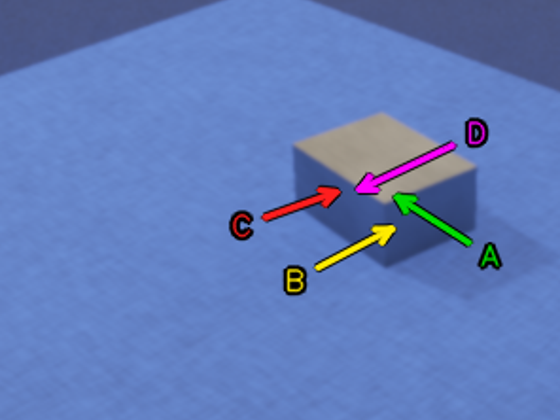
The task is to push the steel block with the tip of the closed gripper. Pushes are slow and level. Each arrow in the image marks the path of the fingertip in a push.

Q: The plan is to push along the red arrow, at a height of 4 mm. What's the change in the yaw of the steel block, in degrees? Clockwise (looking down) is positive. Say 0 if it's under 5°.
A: 29
